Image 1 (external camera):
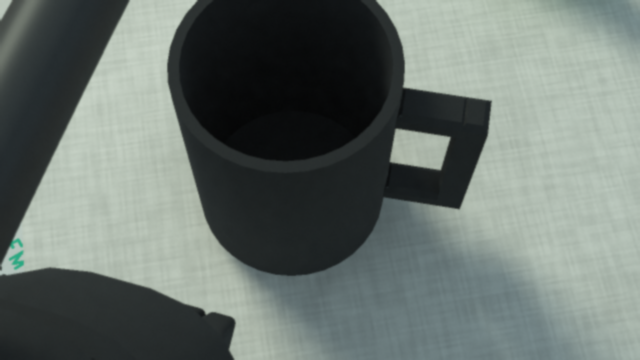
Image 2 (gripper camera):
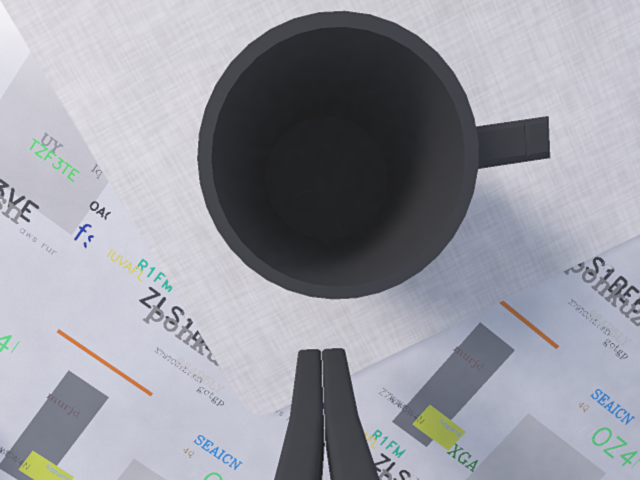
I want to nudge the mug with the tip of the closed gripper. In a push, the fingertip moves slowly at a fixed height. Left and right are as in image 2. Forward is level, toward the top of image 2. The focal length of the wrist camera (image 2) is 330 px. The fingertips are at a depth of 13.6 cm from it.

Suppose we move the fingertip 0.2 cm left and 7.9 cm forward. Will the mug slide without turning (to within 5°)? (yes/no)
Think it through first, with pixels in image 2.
The push goes from [322, 366] to [316, 170].
In image 2, it goes mostly up.
The center of mass is at [345, 173].
The push's line passes left of the center of mass.
Pushing up, left of the center of mass, turns it clockwise.
Answer: no
